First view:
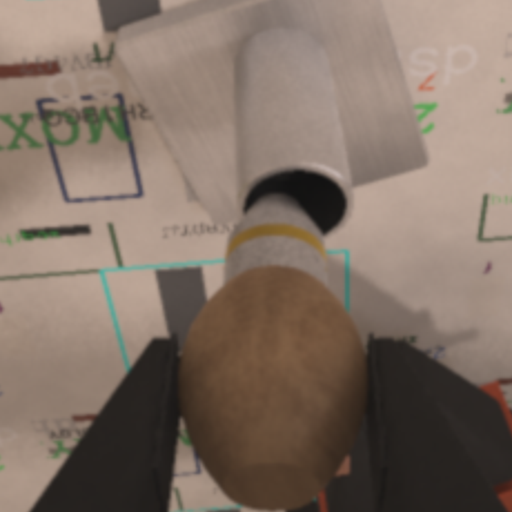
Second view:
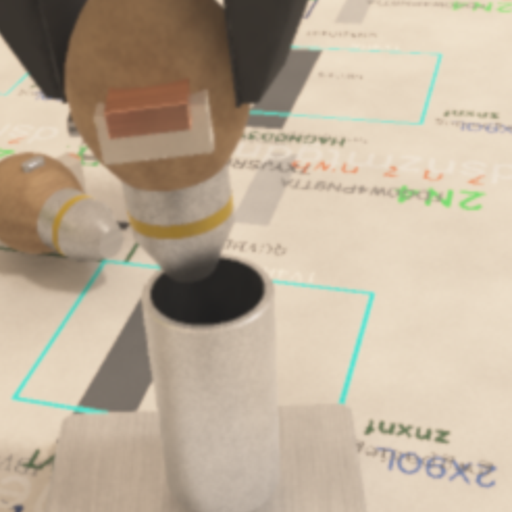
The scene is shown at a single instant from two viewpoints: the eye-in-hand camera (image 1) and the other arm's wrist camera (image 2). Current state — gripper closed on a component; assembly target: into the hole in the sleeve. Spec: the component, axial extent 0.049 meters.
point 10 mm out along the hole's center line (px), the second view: (203, 240)
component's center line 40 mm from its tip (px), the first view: (272, 421)
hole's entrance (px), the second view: (207, 289)
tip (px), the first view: (276, 209)
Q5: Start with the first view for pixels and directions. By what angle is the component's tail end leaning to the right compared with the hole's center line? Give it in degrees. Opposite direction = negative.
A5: -4
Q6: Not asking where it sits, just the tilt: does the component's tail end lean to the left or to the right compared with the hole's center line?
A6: left
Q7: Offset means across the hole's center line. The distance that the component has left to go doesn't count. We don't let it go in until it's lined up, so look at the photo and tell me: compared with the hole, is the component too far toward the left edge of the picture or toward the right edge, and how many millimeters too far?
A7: Toward the left edge, 3.5 mm
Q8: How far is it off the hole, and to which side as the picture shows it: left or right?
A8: 3.5 mm to the left
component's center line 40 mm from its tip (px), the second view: (151, 40)
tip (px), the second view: (190, 268)
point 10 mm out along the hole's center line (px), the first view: (299, 249)
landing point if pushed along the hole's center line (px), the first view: (275, 200)
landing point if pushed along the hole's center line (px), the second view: (191, 279)
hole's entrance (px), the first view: (295, 207)
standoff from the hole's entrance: 2.3 mm
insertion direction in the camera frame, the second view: [0.07, 0.78, 0.62]
